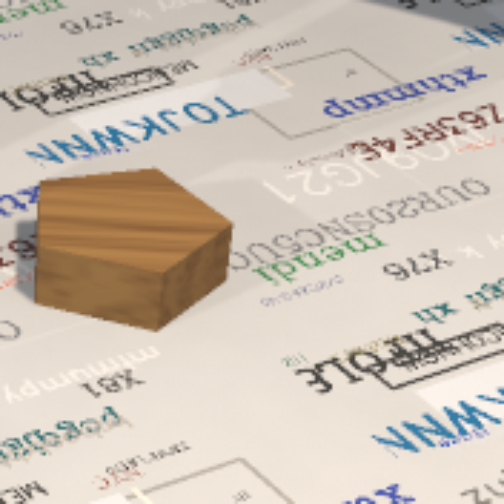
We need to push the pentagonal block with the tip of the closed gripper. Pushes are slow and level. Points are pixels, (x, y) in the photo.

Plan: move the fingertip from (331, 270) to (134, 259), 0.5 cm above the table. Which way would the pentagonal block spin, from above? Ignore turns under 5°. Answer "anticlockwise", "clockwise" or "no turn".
no turn
